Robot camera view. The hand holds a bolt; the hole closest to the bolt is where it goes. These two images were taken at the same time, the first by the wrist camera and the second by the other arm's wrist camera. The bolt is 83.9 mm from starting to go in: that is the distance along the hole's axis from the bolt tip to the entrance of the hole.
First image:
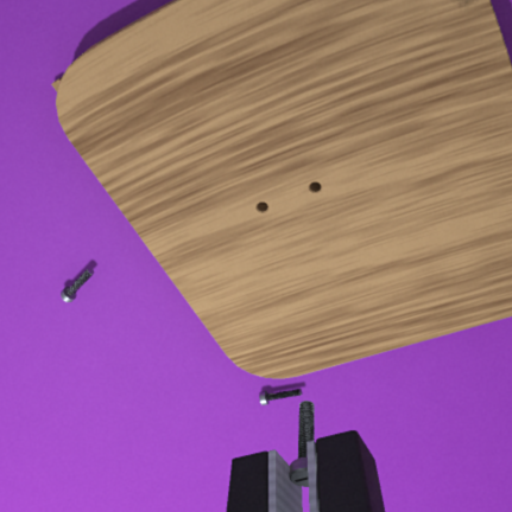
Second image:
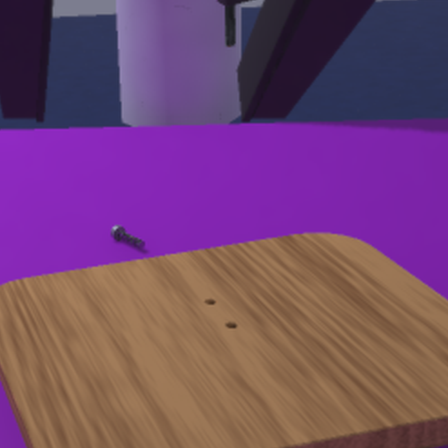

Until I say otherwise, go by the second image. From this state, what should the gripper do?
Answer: It's lined up and straight, so slide it straight in.
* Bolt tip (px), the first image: (306,405)
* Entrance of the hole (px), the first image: (315,187)
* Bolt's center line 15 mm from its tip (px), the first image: (305,469)
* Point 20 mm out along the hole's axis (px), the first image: (314,223)
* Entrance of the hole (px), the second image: (231,325)
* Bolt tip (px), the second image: (230,45)
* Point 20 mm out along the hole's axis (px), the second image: (231,264)
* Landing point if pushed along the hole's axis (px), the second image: (231,325)
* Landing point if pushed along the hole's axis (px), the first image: (315,187)
